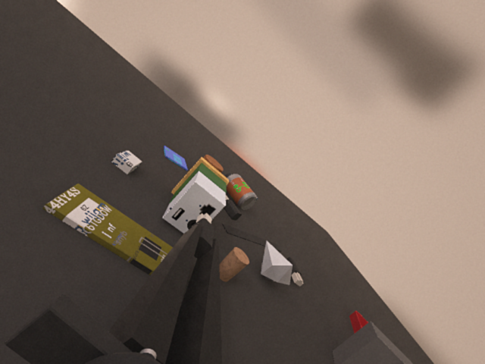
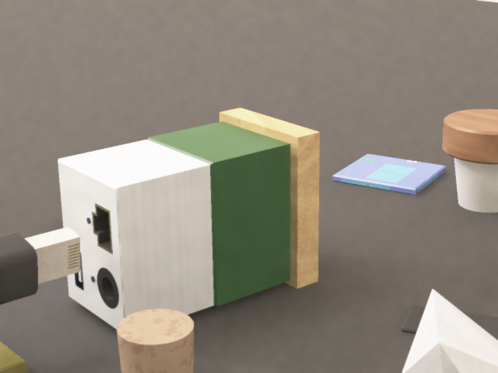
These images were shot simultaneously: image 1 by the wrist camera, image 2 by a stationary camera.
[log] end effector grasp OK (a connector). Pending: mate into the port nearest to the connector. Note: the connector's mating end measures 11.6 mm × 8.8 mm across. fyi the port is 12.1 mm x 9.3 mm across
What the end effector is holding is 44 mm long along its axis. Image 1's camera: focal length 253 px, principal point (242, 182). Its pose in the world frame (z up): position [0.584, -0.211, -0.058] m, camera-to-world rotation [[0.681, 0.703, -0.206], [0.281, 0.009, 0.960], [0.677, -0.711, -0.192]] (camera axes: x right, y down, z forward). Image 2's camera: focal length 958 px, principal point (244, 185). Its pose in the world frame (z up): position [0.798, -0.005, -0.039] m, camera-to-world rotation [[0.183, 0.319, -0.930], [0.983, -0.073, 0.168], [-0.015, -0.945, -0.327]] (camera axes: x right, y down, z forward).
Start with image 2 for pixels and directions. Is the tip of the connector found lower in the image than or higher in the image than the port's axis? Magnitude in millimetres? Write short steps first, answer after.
Tip at (74, 249), port at (103, 228)
Gap along the axis ≈ 9.9 mm
Pushed straight in, it lands at (104, 240)
Its miss has a component of 11.9 px toward the bottom of the picture
Scale that way ≈ 3.4 px/mm
Offset = 11.9 / 3.4 = 3.5 mm
=> 3.5 mm lower
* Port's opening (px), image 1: (207, 211)
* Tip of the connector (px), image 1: (204, 219)
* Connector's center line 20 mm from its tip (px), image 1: (202, 230)
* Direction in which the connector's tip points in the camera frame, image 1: [-0.07, -0.32, 0.95]
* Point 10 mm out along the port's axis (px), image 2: (73, 236)
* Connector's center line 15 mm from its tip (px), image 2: (27, 262)
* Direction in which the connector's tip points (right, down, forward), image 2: [0.79, -0.21, 0.58]
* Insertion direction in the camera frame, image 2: [0.79, -0.21, 0.58]
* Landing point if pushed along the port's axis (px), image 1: (204, 214)
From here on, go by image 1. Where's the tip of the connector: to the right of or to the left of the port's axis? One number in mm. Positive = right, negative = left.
-2.0
